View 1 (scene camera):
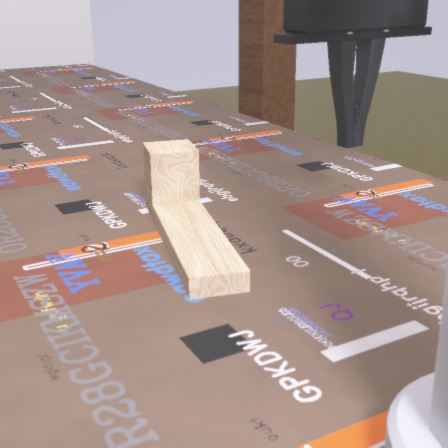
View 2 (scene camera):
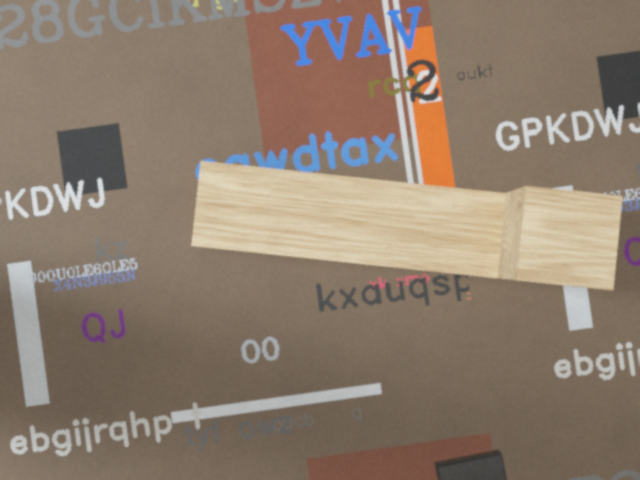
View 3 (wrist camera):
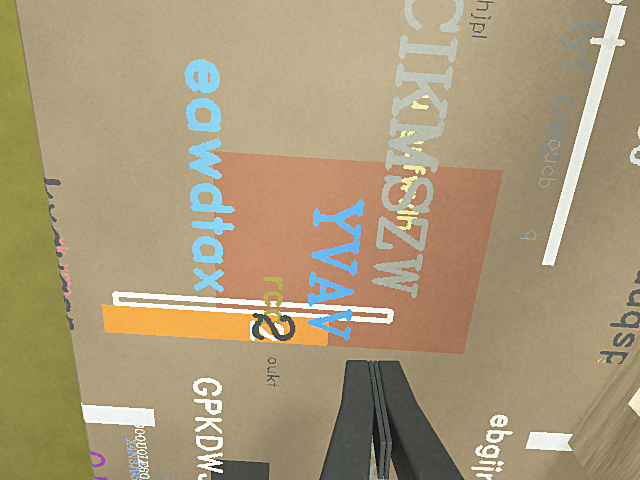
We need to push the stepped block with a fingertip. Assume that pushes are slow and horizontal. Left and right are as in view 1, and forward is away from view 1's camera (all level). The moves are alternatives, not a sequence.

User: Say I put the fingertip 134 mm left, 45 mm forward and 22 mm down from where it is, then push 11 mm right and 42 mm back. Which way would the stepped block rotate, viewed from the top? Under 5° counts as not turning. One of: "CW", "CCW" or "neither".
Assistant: neither

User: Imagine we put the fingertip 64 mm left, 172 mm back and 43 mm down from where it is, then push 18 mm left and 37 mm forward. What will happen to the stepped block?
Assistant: It slides along with almost no turn.

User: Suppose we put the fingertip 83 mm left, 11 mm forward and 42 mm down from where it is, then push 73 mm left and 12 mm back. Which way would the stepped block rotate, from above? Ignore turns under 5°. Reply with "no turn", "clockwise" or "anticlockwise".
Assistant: anticlockwise

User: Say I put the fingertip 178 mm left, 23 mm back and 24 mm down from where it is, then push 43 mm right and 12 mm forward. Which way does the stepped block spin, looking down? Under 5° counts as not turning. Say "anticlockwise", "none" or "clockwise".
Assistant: clockwise

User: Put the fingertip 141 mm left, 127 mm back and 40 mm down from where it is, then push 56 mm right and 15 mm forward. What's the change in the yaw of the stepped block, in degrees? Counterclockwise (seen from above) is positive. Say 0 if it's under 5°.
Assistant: 27

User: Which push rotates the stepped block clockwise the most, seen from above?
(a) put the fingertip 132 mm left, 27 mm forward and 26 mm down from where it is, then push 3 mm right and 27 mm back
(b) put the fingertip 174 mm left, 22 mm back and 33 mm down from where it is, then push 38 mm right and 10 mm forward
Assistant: (b)
